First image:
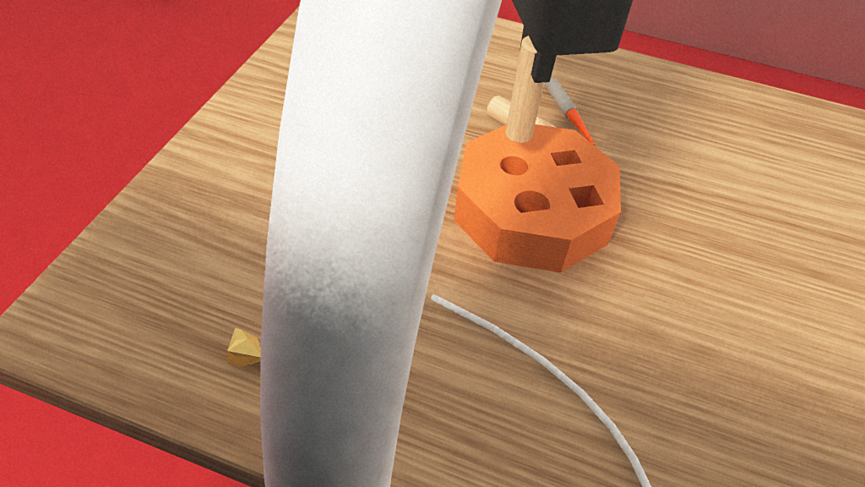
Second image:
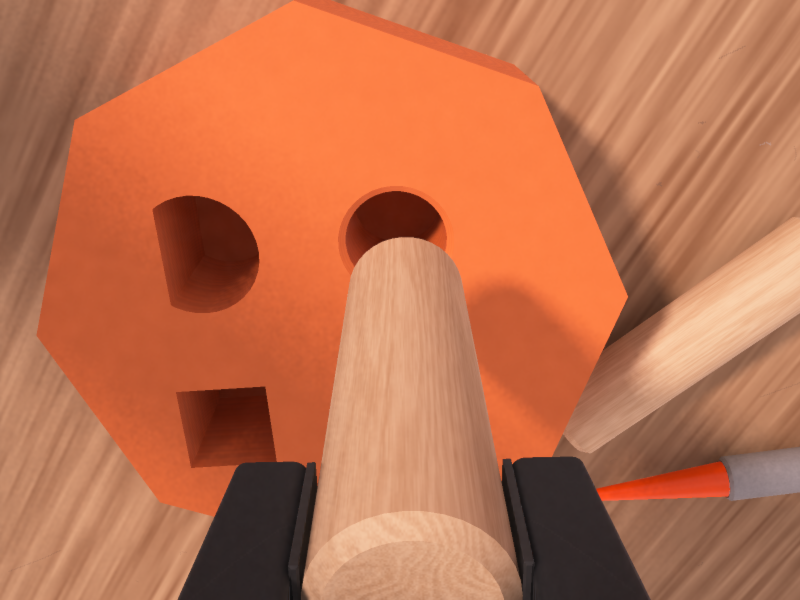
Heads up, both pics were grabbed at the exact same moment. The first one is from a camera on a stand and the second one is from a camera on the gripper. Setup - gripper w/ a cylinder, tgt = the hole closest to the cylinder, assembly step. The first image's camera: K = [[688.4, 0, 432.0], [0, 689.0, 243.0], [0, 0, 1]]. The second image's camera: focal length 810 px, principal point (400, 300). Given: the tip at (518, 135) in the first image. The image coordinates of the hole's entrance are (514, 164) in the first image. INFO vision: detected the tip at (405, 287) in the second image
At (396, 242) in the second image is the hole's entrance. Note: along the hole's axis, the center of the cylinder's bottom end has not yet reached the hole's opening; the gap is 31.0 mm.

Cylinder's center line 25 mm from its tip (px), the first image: (523, 111)
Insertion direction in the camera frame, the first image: [-0.06, 0.65, 0.76]
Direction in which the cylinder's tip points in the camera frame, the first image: [-0.06, 0.65, 0.76]
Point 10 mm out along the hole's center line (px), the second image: (396, 256)
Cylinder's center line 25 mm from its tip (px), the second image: (406, 340)
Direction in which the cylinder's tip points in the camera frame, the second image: [0.00, -0.38, 0.92]
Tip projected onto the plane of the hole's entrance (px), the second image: (404, 240)
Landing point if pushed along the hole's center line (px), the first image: (513, 162)
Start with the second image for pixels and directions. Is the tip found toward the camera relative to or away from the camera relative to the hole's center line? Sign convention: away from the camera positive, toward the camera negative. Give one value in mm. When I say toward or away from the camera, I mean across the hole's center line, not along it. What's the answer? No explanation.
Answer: -0.7
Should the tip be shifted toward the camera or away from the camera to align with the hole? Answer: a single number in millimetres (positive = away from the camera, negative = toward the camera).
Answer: 0.7
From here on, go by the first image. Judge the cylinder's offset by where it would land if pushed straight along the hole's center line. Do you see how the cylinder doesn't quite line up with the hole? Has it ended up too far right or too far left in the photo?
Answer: It's ended up too far left.
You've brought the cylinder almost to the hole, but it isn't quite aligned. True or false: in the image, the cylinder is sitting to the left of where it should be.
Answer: True
